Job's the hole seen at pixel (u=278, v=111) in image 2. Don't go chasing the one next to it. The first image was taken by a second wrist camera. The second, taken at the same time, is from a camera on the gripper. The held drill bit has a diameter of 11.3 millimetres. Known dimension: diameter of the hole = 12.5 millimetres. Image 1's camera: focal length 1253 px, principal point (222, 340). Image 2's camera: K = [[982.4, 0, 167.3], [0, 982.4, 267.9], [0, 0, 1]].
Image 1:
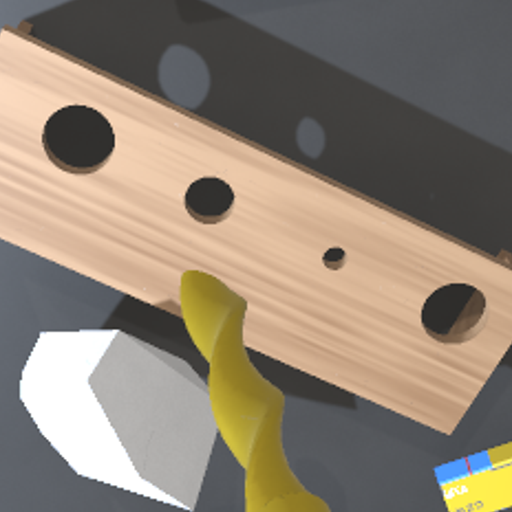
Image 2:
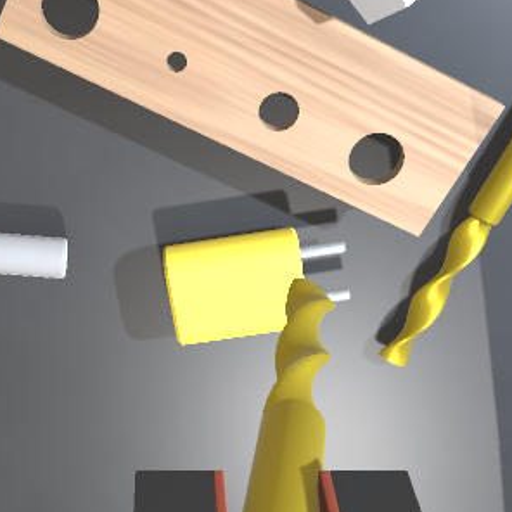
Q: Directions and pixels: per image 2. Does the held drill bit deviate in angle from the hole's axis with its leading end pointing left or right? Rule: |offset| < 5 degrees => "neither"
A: right
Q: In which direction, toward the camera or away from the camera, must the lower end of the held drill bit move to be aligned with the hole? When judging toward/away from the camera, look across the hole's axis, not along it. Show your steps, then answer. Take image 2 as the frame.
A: Image 2: leading end at (311, 294), hole at (278, 111)
Image 1: leading end at (207, 288), hole at (209, 200)
Let g be the gap along the axis, d the offset away from image 2's camera, and s the offset to the right in image 2
s ≈ -5.7 mm
In image 2 it looks 42.5 mm out along the axis: 0.32 g + 0.95 d + 0.03 s = 42.5
In image 1 it looks 15.4 mm out along the axis: 0.34 g - 0.88 d + 0.33 s = 15.4
Solving: g = 89.3 mm, d = 14.8 mm
Answer: toward
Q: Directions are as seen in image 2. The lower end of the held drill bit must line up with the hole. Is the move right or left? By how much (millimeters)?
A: right, 5.7 mm
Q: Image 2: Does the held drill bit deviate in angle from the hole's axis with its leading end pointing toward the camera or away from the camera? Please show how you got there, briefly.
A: Leading end at (311, 294)
50 mm back along its center line: (298, 391)
If it were straight, that would be at (346, 419)
The difference has a component of 36.5 px toward the camera
At about 4.43 px/mm, that's 36.5 / 4.43 = 8.2 mm
Its tail end leans asin(8.2 / 50) = 9° that way, so its leading end points away from the camera
Answer: away
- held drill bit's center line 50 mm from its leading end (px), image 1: (268, 460)
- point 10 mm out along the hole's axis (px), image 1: (209, 215)
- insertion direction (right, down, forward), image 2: [0.00, -0.45, 0.90]
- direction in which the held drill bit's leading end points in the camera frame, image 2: [0.19, -0.34, 0.92]
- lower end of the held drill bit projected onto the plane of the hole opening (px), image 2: (274, 161)
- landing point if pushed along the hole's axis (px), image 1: (211, 137)
